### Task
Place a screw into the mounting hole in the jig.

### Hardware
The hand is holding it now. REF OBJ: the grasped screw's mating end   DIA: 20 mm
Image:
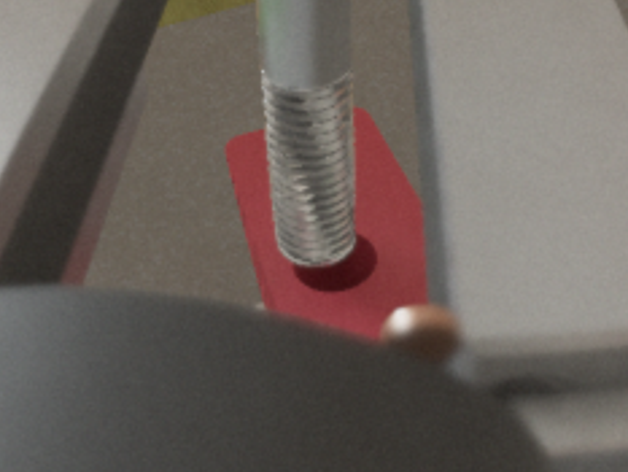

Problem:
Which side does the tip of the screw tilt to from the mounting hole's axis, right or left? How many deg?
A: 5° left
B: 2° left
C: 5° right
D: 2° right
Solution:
A
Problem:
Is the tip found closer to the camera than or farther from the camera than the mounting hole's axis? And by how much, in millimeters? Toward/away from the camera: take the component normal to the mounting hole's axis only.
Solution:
1.1 mm farther
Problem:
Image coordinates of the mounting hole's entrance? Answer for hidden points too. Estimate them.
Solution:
(334, 260)
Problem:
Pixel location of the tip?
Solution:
(315, 240)
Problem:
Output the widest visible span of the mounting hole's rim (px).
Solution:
85
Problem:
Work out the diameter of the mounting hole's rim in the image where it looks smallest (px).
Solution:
61
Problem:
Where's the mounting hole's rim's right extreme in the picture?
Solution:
(376, 253)
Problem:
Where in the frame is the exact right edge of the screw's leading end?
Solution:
(352, 236)
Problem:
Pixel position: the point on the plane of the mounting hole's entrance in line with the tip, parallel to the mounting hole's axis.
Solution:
(319, 259)
